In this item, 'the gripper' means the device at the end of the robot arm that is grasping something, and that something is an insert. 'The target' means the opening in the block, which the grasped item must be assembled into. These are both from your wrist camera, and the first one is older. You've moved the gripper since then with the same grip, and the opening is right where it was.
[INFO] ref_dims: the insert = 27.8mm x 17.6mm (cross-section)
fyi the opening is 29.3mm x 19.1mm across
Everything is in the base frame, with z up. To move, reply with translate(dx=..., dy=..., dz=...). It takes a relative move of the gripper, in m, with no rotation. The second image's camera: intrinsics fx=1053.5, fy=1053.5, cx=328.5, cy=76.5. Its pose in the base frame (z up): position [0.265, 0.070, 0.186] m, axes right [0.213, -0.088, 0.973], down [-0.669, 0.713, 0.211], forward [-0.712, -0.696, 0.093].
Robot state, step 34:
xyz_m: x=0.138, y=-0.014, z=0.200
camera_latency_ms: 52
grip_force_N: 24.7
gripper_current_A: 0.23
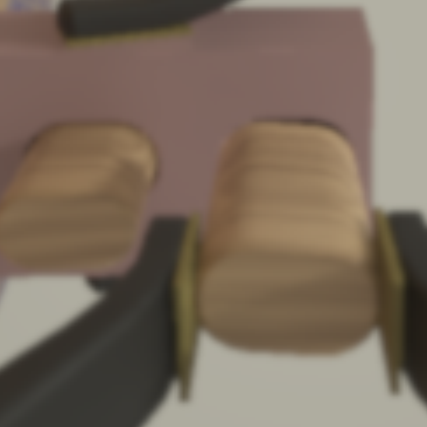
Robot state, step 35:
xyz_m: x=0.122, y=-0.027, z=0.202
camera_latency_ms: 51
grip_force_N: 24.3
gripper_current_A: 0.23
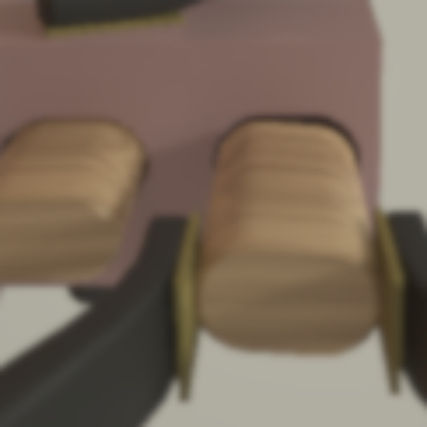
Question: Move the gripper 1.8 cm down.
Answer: translate(dx=0.000, dy=0.000, dz=-0.018)
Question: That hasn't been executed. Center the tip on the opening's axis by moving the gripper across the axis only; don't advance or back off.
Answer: translate(dx=0.000, dy=0.000, dz=0.000)
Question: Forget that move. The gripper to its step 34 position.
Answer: translate(dx=0.016, dy=0.013, dz=-0.002)
